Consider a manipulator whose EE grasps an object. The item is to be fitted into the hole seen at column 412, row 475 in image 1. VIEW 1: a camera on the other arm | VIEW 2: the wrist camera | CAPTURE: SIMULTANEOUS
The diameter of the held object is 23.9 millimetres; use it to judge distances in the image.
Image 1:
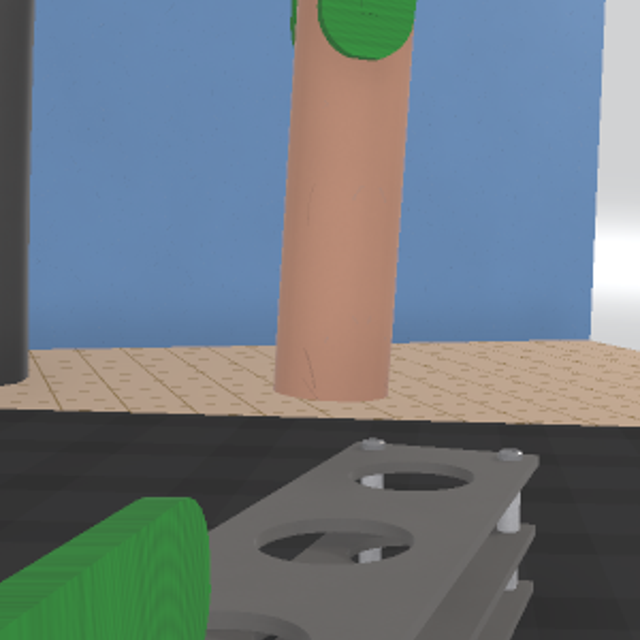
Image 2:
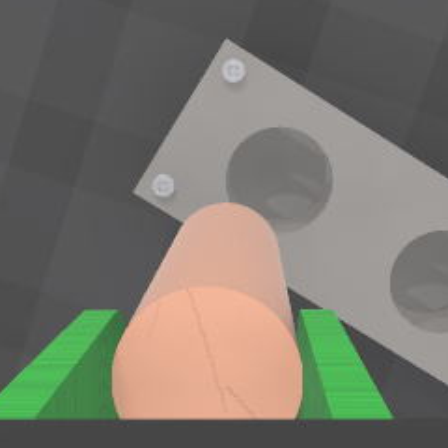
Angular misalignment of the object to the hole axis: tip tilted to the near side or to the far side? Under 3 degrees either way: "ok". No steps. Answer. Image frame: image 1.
ok
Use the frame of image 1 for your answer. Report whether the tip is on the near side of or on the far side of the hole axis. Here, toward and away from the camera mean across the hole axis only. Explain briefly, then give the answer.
Tip at [331, 391], hole at [412, 475]
Gap along the axis ≈ 15.8 mm
Pushed straight in, it lands at [329, 465]
Its miss has a component of 9.0 px to the far side
Scale that way ≈ 1.1 px/mm
Offset = 9.0 / 1.1 = 8.2 mm
Answer: far side
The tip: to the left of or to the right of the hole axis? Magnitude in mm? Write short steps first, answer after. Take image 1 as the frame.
Tip at [331, 391], hole at [412, 475]
Gap along the axis ≈ 15.8 mm
Pushed straight in, it lands at [329, 465]
Its miss has a component of 83.3 px left
Scale that way ≈ 4.82 px/mm
Offset = 83.3 / 4.82 = 17.3 mm
Answer: 17.3 mm left
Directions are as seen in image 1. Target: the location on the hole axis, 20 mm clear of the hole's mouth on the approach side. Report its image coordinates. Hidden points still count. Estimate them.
[415, 379]
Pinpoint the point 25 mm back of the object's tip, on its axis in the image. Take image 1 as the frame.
[339, 273]
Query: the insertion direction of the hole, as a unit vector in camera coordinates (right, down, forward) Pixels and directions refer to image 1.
[-0.04, 1.00, 0.09]
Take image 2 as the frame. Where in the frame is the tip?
[226, 255]
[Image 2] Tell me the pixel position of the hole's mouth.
[279, 180]
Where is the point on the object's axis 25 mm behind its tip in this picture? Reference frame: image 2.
[222, 280]
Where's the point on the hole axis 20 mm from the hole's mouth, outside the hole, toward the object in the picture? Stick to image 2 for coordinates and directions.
[282, 193]
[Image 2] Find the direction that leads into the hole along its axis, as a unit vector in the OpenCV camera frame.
[0.01, -0.14, 0.99]
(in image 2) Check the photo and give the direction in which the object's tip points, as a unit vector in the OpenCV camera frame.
[0.00, -0.10, 1.00]
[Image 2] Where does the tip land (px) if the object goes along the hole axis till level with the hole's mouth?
[228, 240]
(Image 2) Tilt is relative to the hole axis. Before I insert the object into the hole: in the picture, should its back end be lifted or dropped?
Dropped
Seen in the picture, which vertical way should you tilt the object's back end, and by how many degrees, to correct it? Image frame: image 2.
Down, 2°
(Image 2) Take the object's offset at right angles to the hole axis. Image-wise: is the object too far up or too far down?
Too far down
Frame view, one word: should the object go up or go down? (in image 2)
up
